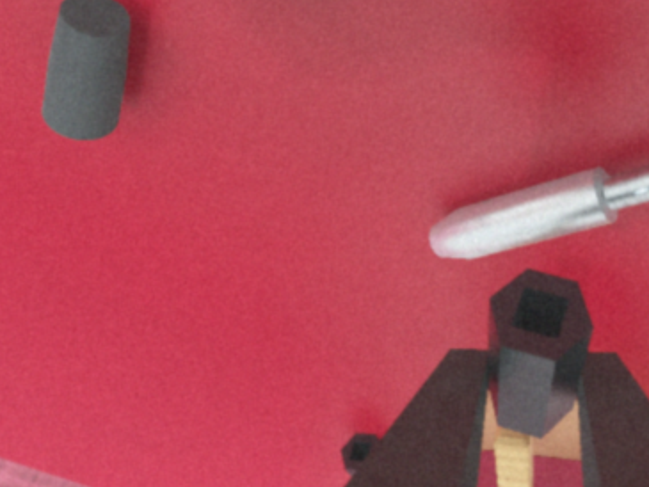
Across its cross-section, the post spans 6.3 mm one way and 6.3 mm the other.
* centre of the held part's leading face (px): [530, 396]
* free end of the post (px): [513, 426]
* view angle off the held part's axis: 24°
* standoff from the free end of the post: 11.1 mm
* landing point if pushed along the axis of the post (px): [530, 423]
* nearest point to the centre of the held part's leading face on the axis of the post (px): [512, 399]

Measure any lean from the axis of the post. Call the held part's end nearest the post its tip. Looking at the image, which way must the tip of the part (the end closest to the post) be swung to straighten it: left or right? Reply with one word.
right

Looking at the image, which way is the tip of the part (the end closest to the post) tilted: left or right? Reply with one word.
left

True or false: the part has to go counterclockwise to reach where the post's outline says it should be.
True.

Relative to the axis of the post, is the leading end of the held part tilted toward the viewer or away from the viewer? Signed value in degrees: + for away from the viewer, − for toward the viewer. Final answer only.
1

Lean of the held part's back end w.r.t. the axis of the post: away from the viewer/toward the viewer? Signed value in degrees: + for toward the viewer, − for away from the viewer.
1

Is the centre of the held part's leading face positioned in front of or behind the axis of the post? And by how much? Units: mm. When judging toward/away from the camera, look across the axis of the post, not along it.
0.4 mm behind

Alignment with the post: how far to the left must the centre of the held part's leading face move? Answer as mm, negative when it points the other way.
3.0

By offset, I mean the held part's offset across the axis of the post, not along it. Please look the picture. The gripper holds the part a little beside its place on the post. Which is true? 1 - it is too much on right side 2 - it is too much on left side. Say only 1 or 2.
1
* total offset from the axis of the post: 3.0 mm
